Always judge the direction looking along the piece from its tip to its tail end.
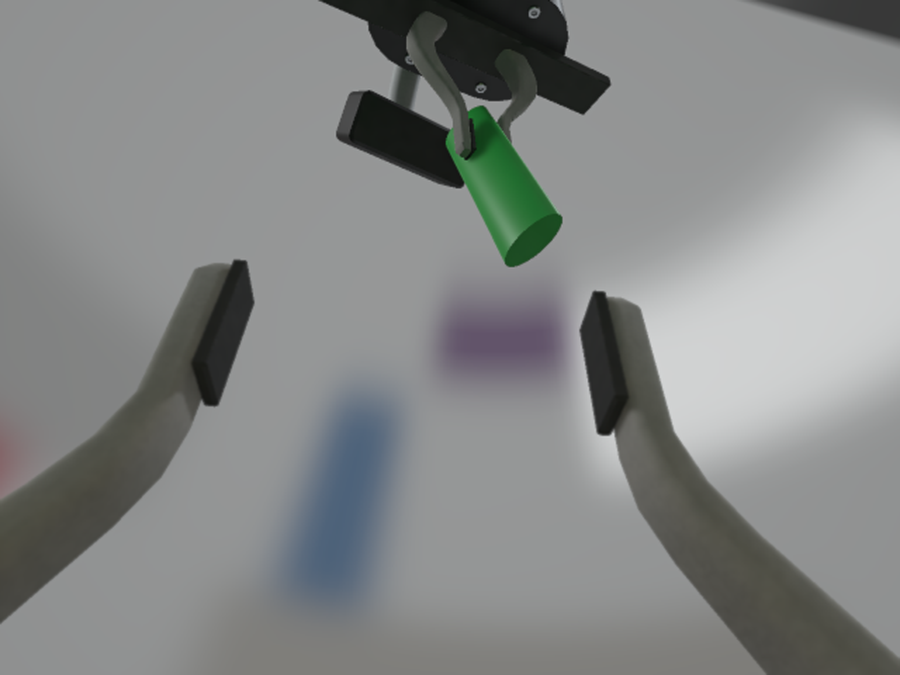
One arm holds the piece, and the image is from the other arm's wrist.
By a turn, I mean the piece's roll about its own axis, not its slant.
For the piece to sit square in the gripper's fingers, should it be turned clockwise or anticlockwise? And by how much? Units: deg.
20° anticlockwise

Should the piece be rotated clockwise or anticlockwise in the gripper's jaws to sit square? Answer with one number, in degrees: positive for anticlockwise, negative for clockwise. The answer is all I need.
20
